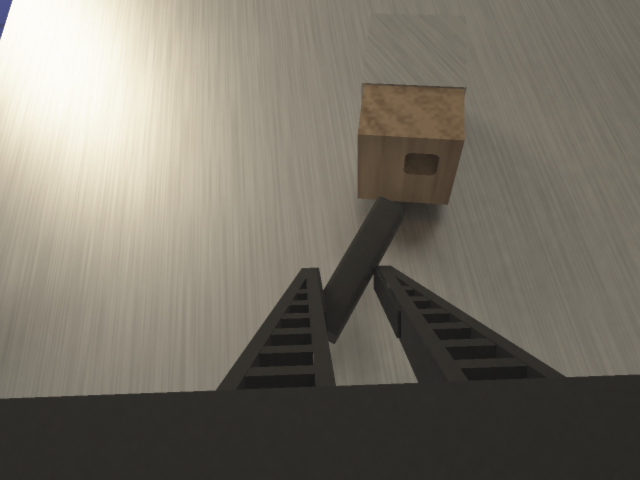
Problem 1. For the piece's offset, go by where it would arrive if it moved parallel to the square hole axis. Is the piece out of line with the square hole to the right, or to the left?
left

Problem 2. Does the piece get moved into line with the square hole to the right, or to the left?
right

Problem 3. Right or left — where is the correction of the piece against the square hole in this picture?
Right

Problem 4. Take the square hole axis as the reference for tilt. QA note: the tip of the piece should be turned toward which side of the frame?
Left

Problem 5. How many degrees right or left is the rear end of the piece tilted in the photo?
22° left.

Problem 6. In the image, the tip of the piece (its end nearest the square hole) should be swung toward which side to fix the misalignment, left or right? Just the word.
left
